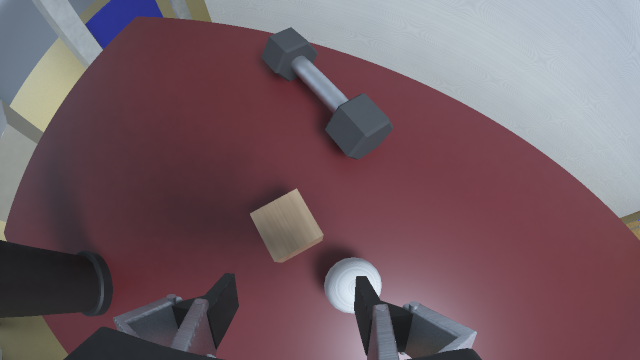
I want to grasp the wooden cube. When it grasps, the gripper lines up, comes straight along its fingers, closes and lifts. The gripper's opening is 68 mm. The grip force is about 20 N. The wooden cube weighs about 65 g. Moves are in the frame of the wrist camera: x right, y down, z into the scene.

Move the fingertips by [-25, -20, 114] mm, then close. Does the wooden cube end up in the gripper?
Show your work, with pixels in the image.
Open fingertips: [247, 223] and [314, 224]
Their height above the table: 14 mm
Way in: a finger hits the wooden cube at [314, 240].
Answer: No
